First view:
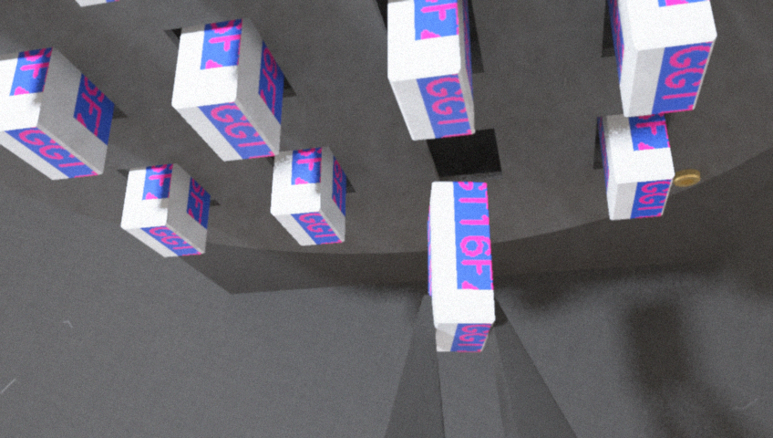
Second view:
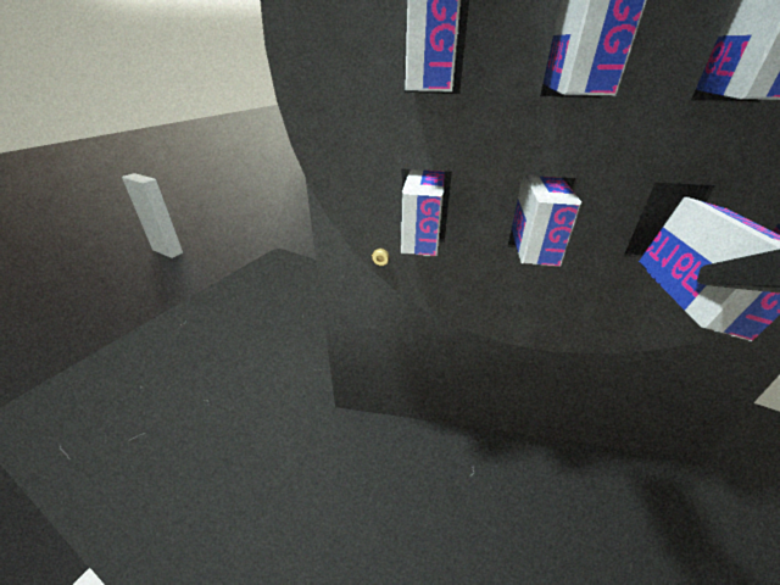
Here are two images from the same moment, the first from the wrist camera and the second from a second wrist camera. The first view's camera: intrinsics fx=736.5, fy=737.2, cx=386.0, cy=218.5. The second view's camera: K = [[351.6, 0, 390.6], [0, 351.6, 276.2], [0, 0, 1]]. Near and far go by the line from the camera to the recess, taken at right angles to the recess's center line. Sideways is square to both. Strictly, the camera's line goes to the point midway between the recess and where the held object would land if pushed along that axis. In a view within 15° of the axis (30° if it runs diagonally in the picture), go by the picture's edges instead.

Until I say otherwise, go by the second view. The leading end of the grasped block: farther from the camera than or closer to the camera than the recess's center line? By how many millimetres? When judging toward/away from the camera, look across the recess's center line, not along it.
Closer, 3 mm
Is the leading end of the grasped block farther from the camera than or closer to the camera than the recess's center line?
Closer
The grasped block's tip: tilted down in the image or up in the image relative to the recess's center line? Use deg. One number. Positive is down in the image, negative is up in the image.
3
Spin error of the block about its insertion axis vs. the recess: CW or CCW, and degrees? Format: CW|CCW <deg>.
CW 13
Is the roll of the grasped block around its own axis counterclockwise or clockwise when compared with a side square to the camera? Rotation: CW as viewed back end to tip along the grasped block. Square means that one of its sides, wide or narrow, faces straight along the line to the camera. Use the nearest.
Counterclockwise
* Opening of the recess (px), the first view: [464, 158]
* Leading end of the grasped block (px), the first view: [455, 203]
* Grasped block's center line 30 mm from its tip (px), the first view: [459, 321]
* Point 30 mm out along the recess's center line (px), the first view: [470, 271]
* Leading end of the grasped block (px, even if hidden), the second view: [679, 236]
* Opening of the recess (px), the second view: [665, 223]
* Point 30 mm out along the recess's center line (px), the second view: [721, 271]
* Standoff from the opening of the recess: 13 mm
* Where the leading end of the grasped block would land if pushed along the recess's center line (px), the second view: [659, 219]
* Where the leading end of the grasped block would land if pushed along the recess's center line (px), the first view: [453, 156]
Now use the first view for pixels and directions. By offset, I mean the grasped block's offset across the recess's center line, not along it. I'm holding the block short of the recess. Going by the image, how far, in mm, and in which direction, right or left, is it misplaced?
3 mm, left
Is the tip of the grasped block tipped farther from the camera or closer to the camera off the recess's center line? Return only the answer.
Farther
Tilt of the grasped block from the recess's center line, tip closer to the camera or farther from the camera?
Farther
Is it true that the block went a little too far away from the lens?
No
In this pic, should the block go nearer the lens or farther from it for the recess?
Farther
